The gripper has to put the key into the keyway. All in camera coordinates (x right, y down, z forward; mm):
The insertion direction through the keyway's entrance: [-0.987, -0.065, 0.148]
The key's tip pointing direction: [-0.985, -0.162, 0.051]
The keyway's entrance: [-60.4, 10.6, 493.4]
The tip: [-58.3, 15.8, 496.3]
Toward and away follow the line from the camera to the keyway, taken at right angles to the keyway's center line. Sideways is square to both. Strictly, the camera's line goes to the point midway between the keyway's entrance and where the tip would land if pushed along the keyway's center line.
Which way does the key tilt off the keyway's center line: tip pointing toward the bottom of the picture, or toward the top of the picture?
up
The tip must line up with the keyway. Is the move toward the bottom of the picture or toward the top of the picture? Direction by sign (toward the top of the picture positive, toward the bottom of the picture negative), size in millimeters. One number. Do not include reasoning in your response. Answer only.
5
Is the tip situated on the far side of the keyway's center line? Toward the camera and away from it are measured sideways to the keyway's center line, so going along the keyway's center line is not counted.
yes
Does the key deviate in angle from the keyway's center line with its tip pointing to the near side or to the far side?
near side
